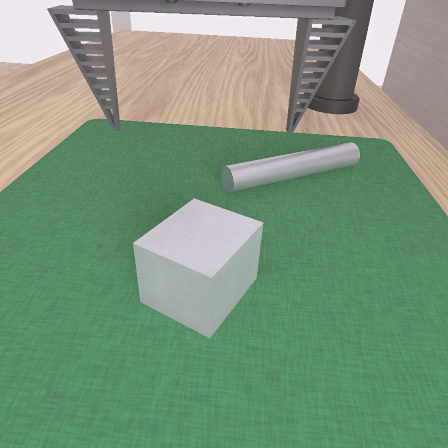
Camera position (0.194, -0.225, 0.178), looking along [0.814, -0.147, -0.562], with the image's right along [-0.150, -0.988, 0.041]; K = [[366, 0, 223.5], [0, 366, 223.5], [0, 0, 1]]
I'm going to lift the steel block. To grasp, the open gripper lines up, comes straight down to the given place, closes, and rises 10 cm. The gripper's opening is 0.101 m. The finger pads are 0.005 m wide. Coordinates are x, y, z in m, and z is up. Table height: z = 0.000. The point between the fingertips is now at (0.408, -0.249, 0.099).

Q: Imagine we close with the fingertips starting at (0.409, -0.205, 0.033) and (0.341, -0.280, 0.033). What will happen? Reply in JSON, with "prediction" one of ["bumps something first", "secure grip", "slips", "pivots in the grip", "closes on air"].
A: {"prediction": "secure grip"}
